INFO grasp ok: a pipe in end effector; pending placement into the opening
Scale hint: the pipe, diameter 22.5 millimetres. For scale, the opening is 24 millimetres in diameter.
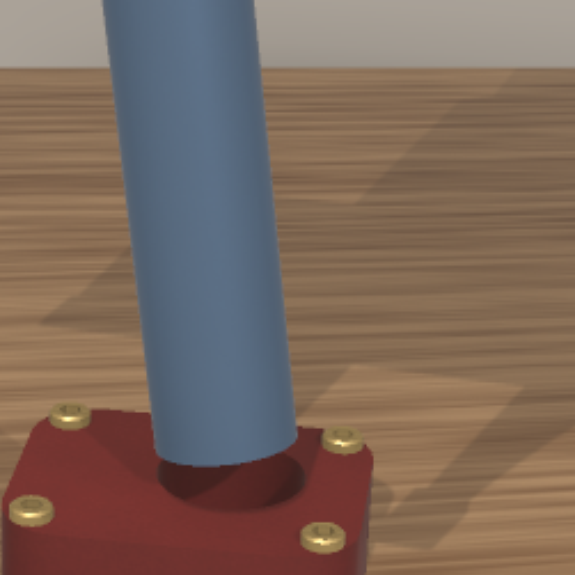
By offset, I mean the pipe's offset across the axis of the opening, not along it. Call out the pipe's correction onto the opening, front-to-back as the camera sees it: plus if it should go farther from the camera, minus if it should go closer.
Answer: +5.2 mm
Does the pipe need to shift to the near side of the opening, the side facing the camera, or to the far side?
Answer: far
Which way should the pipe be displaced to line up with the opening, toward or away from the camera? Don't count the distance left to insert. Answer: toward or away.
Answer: away
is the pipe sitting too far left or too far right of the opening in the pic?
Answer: too far left
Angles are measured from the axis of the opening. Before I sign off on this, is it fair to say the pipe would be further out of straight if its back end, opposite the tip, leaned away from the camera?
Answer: Yes
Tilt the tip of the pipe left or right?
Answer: Left
